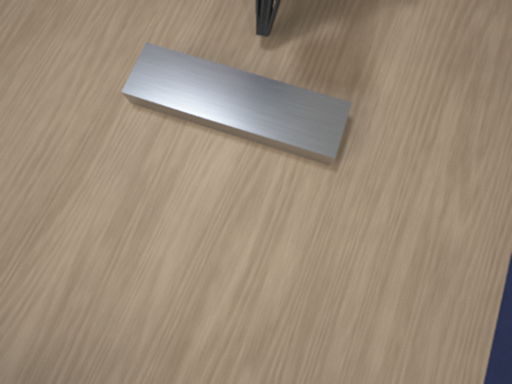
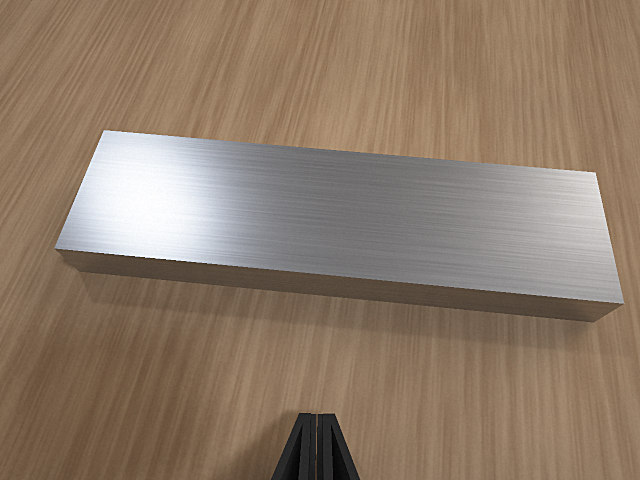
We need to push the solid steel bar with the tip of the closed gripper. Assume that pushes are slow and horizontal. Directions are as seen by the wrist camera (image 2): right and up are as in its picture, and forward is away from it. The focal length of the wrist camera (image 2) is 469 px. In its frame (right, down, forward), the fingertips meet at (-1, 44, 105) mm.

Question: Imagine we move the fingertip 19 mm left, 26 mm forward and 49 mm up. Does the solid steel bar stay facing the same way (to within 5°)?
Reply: No.
